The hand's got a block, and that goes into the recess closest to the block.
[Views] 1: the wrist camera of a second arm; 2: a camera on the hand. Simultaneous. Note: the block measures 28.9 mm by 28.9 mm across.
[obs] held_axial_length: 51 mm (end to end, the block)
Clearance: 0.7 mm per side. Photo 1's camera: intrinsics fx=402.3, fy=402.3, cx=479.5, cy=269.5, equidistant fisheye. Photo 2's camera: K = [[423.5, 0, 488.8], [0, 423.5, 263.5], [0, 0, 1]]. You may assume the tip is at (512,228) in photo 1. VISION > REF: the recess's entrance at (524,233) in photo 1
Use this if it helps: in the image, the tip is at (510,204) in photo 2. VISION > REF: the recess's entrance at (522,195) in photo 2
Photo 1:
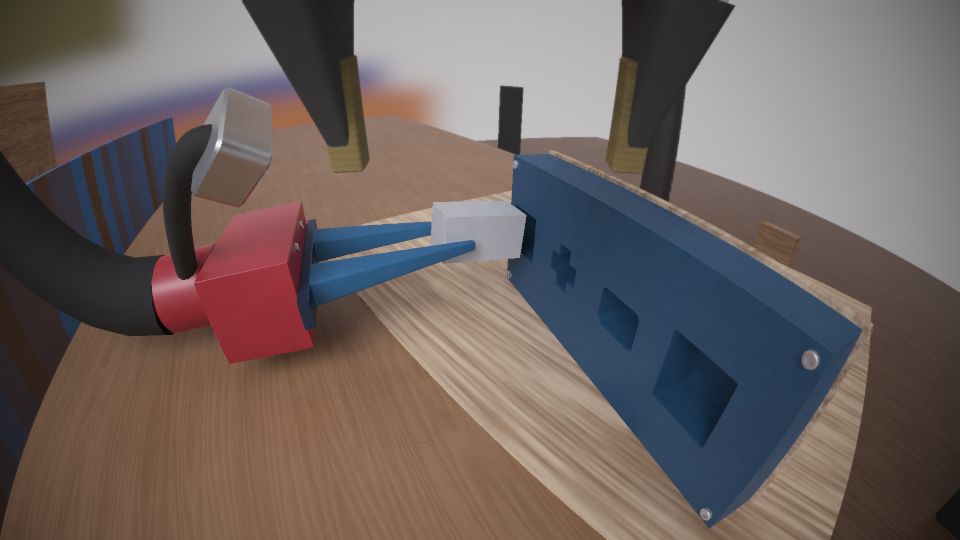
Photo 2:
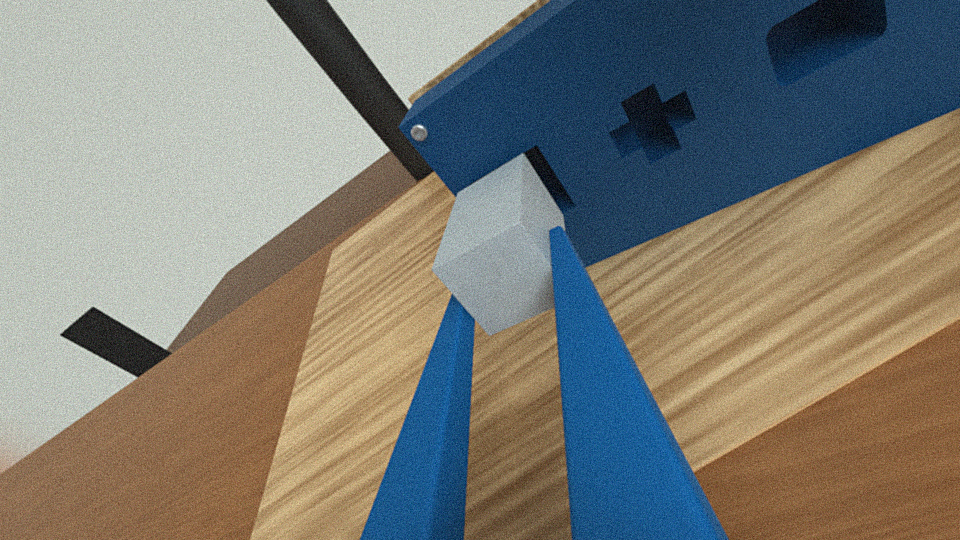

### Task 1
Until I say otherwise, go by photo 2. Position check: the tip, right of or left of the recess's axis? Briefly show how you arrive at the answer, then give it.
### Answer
Tip at (510,204), recess at (522,195)
Gap along the axis ≈ 6.4 mm
Pushed straight in, it lands at (511,195)
Its miss has a component of 11.6 px left
Scale that way ≈ 2.57 px/mm
Offset = 11.6 / 2.57 = 4.5 mm
So: left

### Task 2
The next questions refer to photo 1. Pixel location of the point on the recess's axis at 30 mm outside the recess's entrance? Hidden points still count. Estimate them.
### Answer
(480,238)

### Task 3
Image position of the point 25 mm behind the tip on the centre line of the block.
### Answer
(477,230)

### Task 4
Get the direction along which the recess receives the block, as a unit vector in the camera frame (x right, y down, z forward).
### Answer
[0.94, -0.13, 0.30]

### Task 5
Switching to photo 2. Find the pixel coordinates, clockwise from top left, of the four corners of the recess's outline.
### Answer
(469,184), (536,144), (576,206), (511,238)

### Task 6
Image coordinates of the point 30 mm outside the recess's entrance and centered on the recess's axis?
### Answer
(521,241)

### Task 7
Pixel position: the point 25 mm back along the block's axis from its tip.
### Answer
(507,237)

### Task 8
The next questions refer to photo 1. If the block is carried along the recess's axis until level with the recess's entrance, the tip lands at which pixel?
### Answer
(521,227)

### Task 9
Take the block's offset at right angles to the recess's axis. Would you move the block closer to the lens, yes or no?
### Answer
Yes

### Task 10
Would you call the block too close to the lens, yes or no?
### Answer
No
